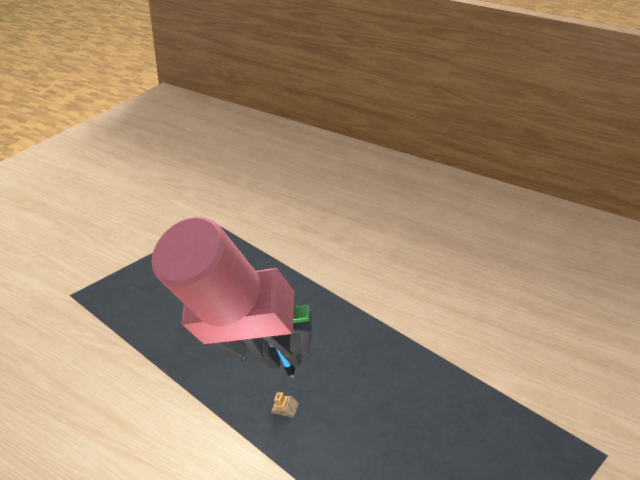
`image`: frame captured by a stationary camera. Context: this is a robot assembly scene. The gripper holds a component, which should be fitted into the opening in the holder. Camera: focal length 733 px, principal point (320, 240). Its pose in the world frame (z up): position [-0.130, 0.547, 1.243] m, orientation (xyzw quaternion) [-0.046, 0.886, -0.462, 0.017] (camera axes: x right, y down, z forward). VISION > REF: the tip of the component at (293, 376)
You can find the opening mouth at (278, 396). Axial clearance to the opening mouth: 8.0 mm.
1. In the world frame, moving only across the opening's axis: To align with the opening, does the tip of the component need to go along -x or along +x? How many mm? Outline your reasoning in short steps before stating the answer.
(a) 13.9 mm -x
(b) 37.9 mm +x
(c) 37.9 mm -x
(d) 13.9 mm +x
Move right ≈ -19.3 mm, along [-0.88, -0.40, 0.25]
Move farther from the camera ≈ -8.3 mm, along [0.37, -0.92, -0.15]
x: -19.3 × -0.88 + -8.3 × 0.37 = 13.9 mm
=> d

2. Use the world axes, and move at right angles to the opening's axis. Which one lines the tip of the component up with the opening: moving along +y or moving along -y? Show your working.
Move right ≈ -19.3 mm, along [-0.88, -0.40, 0.25]
Move farther from the camera ≈ -8.3 mm, along [0.37, -0.92, -0.15]
y: -19.3 × -0.4 + -8.3 × -0.92 = 15.4 mm
=> +y

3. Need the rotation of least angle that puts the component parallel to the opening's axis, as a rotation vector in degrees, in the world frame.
[9, 2, -3]

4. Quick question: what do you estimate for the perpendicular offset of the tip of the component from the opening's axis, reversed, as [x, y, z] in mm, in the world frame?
[14.0, 15.3, -3.5]

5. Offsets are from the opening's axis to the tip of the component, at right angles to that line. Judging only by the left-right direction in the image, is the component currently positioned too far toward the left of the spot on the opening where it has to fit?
No

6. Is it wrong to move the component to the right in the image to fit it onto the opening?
Yes

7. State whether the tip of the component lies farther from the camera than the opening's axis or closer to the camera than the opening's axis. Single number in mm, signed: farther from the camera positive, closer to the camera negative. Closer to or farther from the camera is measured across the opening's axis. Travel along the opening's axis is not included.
8.3

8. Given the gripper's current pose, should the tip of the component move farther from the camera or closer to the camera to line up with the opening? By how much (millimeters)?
8.3 mm closer
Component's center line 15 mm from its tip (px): (288, 365)
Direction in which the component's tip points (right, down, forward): [0.25, 0.73, 0.63]
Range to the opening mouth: 68.7 cm
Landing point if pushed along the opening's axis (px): (295, 382)
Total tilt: 10°
